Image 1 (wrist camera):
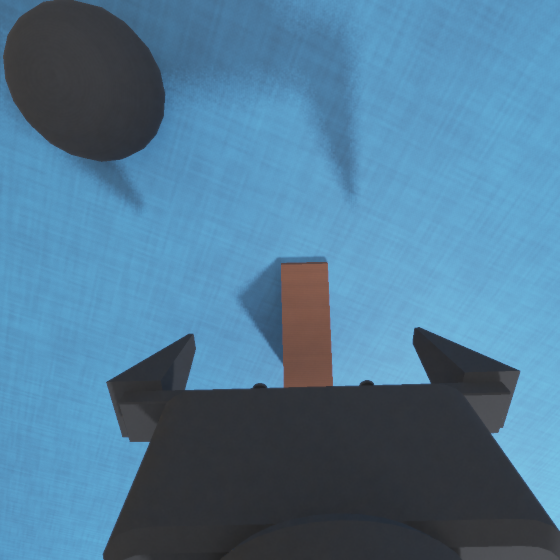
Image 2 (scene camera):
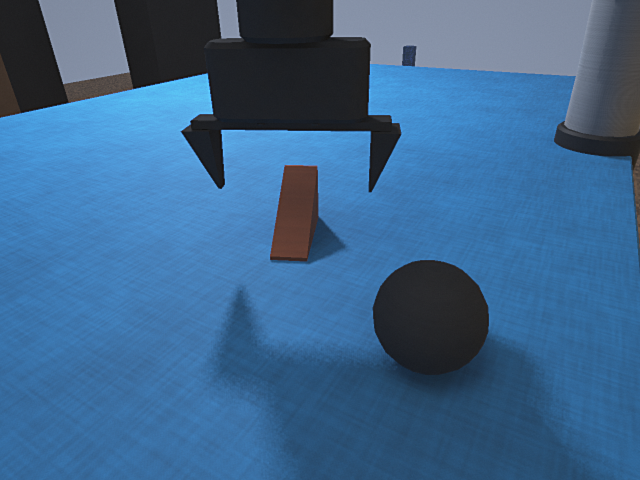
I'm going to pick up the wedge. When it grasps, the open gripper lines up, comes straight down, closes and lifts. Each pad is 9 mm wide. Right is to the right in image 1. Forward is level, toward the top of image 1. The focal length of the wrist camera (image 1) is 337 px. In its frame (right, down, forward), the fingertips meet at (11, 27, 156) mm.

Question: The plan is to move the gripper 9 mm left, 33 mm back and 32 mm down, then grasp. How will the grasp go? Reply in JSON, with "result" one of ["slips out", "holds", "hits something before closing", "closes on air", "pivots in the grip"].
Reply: {"result": "holds"}

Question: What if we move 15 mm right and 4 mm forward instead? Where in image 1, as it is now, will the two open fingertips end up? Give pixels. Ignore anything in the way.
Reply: (225, 334) and (446, 328)

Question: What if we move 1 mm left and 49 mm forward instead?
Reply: (180, 239) and (429, 231)

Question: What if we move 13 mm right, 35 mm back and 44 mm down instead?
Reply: (236, 348) and (398, 343)
